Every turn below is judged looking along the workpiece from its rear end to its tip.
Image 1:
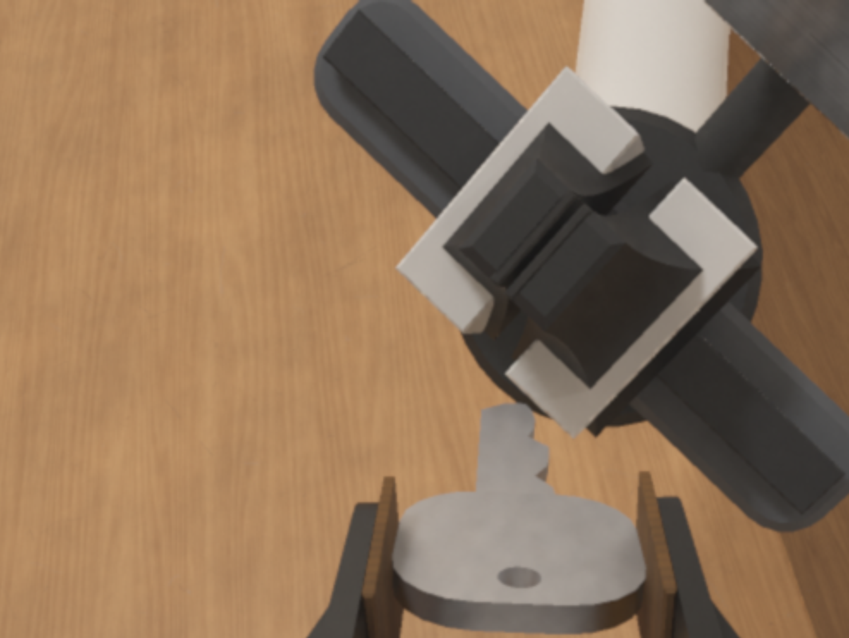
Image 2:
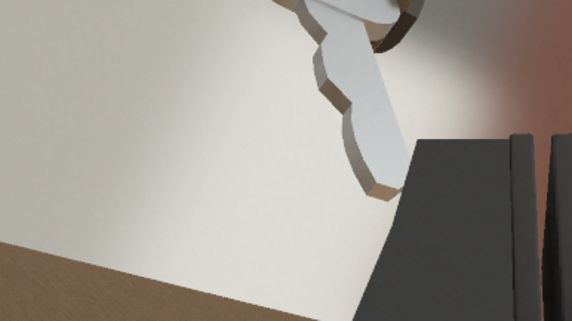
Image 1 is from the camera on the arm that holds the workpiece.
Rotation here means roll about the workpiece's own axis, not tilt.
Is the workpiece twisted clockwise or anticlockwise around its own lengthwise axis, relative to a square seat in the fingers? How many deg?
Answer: Clockwise, 4°
